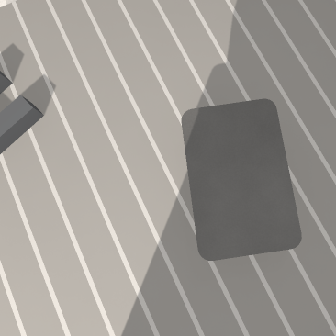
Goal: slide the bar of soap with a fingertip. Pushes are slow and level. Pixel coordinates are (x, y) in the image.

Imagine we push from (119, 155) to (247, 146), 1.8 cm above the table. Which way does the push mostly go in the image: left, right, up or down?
right

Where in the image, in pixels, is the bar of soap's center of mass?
(237, 179)

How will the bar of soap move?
It slides, and turns clockwise by about 35° (seen from above).
